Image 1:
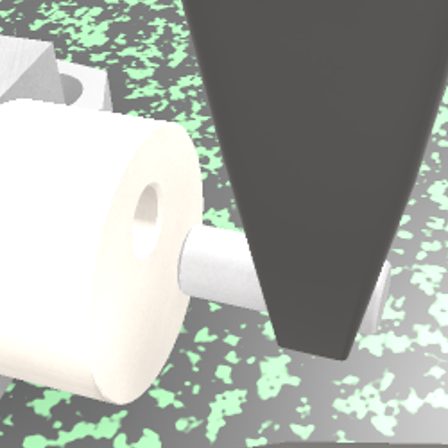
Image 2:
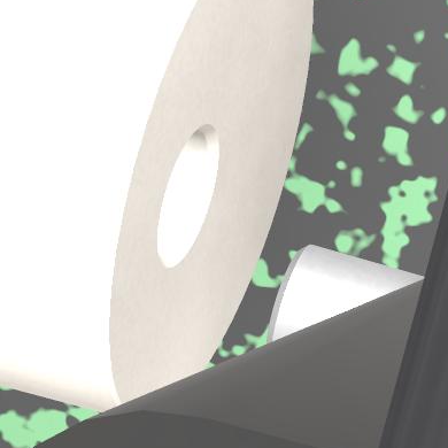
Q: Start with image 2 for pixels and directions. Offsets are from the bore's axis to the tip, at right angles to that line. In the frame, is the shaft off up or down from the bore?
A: down
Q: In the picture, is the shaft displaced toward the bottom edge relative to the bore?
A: Yes
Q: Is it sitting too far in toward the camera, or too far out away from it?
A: Too far out away from it
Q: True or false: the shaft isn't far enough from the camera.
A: False
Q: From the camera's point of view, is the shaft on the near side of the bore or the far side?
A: The far side.
